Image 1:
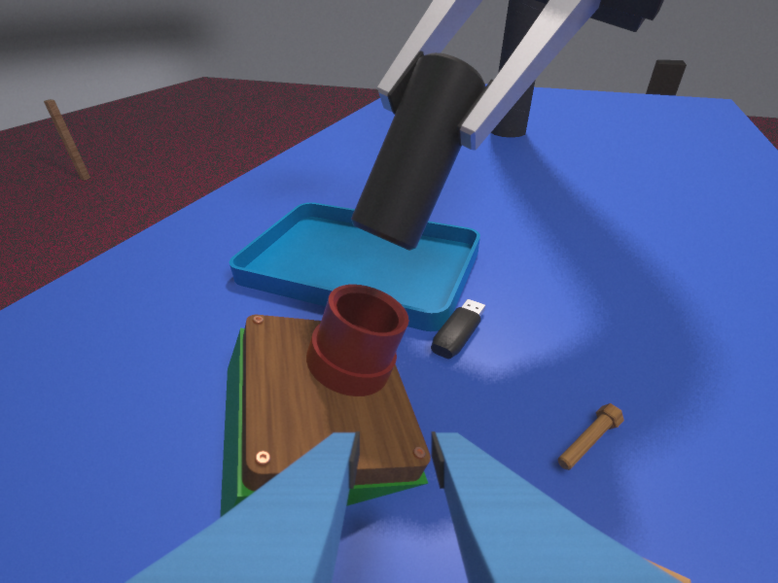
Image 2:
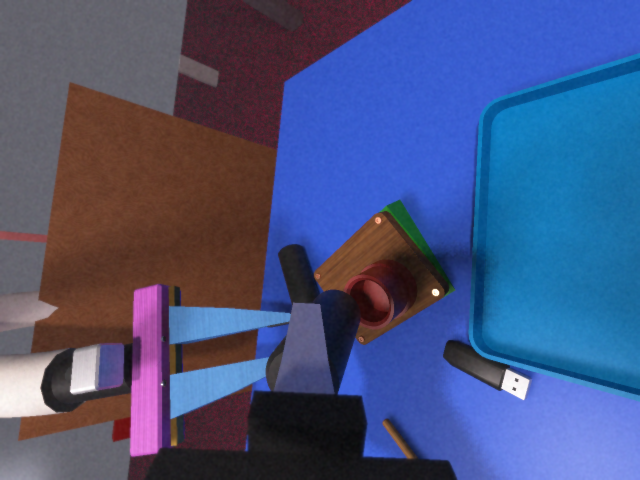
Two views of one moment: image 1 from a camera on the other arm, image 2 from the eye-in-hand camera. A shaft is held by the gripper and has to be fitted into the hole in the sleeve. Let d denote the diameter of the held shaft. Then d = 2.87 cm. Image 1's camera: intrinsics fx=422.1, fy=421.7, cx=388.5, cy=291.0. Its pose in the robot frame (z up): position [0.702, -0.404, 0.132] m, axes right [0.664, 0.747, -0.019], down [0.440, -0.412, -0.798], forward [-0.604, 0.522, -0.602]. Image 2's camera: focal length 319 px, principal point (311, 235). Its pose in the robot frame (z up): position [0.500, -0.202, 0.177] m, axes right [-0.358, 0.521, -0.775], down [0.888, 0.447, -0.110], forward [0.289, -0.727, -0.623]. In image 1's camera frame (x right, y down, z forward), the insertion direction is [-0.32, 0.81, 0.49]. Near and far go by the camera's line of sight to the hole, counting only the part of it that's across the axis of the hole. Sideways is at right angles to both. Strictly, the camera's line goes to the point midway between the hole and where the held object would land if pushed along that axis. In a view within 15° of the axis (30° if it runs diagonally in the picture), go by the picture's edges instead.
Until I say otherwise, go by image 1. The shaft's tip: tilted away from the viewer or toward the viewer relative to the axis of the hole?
Toward

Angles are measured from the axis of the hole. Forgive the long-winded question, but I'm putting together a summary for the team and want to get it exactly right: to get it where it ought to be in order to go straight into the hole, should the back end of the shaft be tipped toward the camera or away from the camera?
Toward

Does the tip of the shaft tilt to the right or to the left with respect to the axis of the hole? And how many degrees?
3° left

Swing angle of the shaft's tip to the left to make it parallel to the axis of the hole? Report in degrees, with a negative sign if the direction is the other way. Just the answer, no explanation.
-3

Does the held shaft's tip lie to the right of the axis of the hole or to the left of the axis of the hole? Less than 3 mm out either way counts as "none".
Left
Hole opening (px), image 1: (369, 308)
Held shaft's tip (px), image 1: (381, 238)
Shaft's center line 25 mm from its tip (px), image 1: (406, 180)
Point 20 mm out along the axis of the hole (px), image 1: (383, 271)
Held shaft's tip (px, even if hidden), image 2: (336, 312)
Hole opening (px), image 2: (367, 302)
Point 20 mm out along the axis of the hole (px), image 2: (351, 313)
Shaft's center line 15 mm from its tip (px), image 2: (330, 323)
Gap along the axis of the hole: 33.7 mm
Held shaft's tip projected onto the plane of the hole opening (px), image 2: (364, 294)
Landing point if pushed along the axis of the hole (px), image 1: (357, 304)

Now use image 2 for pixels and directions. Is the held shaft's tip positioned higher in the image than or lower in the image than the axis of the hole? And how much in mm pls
5.1 mm higher

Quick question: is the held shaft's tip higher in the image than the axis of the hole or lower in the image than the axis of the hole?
Higher
